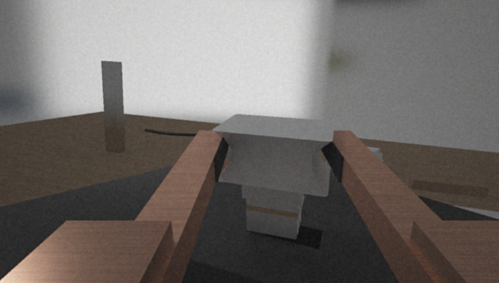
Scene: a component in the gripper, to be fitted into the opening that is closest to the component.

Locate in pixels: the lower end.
[274, 225]
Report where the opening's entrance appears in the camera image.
[294, 233]
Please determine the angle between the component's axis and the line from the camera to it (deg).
52 deg
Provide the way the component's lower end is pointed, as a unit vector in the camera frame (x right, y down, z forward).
[0.00, 0.95, 0.30]
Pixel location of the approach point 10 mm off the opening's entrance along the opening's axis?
[295, 217]
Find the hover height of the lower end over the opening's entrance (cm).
0.19 cm
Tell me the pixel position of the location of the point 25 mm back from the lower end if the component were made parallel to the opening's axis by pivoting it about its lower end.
[277, 185]
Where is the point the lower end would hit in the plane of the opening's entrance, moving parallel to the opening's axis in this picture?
[274, 228]
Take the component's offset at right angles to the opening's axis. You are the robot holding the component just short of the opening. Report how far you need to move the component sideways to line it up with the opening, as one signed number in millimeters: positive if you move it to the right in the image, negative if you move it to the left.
+11.9 mm
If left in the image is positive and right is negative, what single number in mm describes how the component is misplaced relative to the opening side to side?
+11.9 mm
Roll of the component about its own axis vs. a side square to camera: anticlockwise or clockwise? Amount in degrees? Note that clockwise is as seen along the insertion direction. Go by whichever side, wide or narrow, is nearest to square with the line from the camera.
Clockwise, 13 deg
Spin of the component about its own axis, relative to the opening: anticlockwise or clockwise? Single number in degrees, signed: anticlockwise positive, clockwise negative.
3
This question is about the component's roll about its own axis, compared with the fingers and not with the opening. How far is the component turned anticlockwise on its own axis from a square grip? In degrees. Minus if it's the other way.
-16
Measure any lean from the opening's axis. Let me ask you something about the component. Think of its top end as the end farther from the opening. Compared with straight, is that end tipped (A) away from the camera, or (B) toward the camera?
B
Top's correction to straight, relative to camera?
7° away from the camera.
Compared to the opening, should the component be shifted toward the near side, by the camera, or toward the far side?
Toward the near side, 2.0 mm.
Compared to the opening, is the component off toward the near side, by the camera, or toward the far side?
Toward the far side, 2.0 mm.
